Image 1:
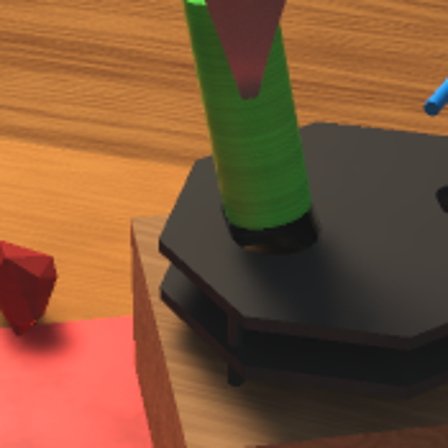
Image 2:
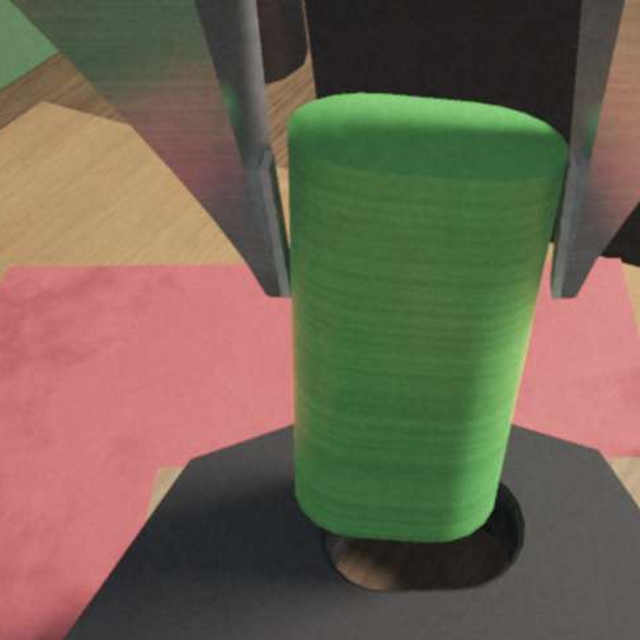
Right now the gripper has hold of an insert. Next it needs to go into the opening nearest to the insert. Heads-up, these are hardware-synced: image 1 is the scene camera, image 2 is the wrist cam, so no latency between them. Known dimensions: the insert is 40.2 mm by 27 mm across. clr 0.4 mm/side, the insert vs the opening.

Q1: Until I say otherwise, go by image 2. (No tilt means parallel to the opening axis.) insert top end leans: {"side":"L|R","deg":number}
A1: {"side":"R","deg":6.3}

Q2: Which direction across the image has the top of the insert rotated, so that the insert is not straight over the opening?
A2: Right

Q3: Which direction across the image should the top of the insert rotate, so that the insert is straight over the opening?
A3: Left

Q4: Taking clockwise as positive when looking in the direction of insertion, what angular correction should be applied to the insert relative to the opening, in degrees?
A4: -2.2°

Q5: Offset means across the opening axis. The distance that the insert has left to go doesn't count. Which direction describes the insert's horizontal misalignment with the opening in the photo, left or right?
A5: Left

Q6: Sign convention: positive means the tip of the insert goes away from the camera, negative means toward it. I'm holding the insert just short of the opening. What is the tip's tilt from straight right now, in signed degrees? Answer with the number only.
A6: -9.1

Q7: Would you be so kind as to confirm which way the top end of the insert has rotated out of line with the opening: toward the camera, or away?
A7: Away

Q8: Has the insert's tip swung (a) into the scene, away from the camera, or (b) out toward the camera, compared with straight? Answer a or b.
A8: b

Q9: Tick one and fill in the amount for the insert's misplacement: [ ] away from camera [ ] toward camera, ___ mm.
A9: Away from camera, 3.1 mm

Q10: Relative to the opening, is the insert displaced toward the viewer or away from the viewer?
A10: Away from the viewer

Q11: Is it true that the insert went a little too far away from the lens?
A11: Yes
